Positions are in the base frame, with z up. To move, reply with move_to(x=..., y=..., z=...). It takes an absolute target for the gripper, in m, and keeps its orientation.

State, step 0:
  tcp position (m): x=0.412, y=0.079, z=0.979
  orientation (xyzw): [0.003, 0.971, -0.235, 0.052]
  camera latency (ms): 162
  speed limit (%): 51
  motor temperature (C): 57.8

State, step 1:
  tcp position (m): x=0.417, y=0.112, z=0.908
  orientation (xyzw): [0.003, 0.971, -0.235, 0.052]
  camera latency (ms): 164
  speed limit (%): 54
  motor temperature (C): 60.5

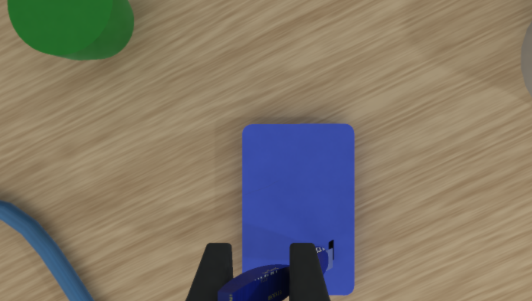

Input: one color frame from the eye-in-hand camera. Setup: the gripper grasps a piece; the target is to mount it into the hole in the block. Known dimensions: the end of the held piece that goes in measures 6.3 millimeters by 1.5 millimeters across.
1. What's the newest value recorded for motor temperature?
60.5 C
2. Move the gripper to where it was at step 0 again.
move_to(x=0.412, y=0.079, z=0.979)
